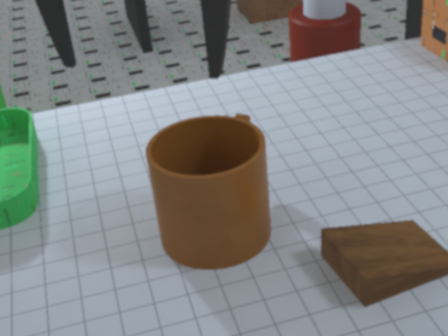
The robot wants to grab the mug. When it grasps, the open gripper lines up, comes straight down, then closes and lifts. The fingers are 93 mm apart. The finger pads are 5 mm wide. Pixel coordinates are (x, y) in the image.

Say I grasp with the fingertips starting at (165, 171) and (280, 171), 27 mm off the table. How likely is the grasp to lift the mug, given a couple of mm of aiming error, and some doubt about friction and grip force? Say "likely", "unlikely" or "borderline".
likely
